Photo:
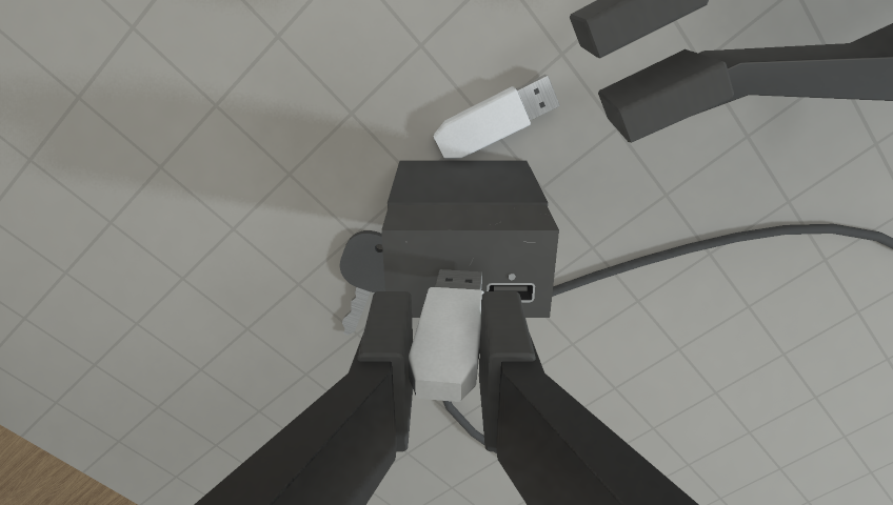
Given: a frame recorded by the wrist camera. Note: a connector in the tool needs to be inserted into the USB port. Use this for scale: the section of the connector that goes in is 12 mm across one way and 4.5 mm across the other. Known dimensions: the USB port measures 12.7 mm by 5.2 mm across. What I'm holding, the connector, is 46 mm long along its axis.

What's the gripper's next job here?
Tilt the connector's rear end 7 degrees right, pivoting on its tip. Shift the connector 13.4 mm right and 8.8 mm away from the camera. Then push it straight in.

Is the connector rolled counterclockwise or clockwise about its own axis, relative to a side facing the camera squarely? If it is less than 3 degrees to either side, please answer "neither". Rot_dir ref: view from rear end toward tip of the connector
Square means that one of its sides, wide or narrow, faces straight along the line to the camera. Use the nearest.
Counterclockwise
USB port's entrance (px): (510, 292)
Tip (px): (460, 277)
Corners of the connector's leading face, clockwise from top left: (439, 269), (482, 271), (482, 285), (439, 282)
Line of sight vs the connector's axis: 30 degrees
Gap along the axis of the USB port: 2.7 mm
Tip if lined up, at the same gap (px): (511, 297)
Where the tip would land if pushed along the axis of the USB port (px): (460, 272)
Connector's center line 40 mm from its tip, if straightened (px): (465, 370)
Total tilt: 7 degrees
